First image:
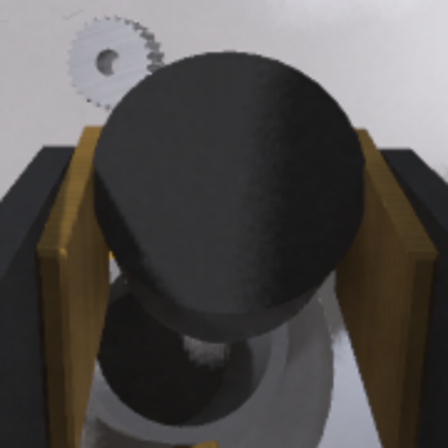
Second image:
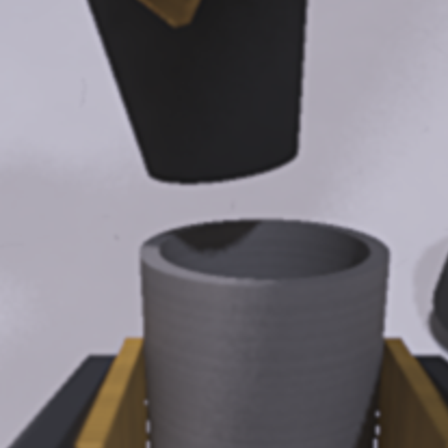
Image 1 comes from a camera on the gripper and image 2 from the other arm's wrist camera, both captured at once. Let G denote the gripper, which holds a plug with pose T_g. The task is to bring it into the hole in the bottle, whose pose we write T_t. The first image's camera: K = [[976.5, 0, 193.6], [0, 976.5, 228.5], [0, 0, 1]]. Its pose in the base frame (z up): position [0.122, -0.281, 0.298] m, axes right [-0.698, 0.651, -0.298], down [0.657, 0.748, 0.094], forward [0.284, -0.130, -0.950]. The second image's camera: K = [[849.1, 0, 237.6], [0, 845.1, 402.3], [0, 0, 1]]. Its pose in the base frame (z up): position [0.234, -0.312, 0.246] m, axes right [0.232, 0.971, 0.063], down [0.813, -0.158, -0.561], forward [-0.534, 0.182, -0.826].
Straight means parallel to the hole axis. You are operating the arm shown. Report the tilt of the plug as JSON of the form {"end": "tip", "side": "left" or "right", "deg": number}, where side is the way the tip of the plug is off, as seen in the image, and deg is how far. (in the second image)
{"end": "tip", "side": "right", "deg": 7}
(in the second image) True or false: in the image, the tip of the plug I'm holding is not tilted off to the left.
True
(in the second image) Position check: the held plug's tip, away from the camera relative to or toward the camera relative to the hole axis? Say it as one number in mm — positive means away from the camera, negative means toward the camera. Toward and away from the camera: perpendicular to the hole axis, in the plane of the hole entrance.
6.1
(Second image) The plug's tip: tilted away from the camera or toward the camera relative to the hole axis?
Away
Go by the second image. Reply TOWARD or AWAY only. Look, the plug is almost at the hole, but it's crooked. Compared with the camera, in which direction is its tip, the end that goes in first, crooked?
AWAY
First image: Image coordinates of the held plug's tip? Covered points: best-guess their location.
[218, 274]
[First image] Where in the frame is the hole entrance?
[184, 335]
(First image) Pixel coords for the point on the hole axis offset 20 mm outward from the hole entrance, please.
[206, 319]
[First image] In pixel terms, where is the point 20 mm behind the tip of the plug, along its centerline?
[223, 230]
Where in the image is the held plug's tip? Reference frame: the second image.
[222, 161]
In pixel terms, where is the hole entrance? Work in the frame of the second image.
[264, 248]
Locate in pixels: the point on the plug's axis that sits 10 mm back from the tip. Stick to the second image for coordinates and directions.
[210, 70]
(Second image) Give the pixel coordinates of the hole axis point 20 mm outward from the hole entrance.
[266, 58]
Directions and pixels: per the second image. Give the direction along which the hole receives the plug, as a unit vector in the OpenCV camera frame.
[0.00, 0.90, 0.43]
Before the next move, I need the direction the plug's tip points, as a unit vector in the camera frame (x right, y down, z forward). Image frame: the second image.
[0.13, 0.85, 0.50]
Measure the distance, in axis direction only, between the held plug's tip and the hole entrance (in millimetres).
8.6
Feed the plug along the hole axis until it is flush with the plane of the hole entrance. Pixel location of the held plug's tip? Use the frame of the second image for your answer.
[223, 234]
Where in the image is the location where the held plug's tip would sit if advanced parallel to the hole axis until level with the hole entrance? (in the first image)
[208, 284]
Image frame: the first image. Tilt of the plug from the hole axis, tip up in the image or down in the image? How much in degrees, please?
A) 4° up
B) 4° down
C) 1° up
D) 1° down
B
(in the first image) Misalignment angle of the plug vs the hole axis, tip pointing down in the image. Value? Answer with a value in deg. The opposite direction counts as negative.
4
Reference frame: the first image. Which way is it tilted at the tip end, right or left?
right
